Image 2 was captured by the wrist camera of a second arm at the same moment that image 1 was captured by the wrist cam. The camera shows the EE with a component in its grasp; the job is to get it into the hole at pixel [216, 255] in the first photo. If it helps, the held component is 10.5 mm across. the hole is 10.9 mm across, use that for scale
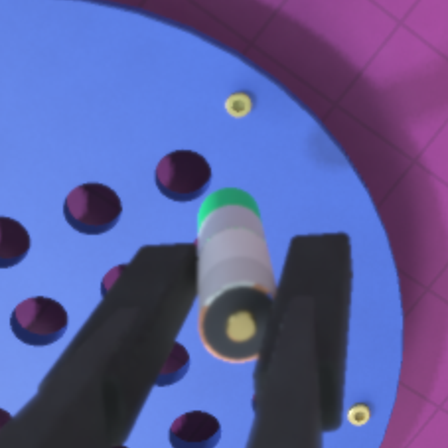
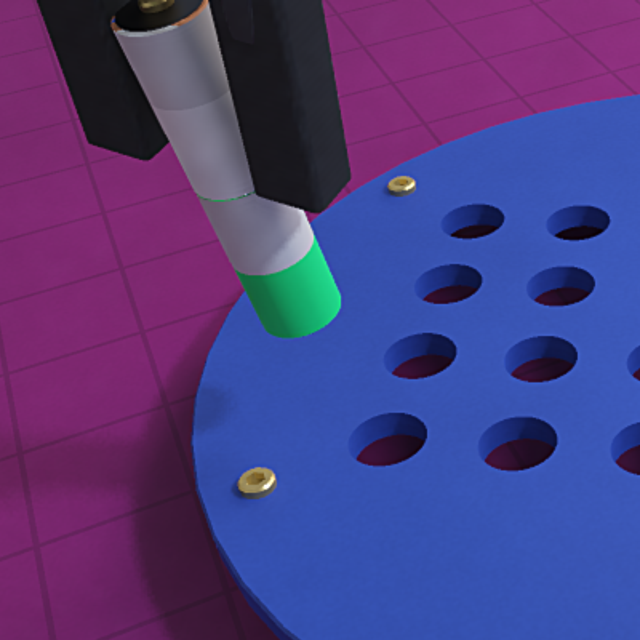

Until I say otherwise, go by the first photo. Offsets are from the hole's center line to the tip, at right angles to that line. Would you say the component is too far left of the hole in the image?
No
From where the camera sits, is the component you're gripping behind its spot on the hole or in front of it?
In front
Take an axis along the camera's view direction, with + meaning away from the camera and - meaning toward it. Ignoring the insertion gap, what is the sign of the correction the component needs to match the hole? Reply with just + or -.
+
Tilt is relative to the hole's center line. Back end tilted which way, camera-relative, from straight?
Toward the camera.
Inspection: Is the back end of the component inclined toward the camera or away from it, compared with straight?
The back end is inclined 7° toward the camera.
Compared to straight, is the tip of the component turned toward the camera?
No
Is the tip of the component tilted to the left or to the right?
The tip is tilted to the left.
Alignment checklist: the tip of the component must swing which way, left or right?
right
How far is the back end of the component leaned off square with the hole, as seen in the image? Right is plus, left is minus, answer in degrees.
2°
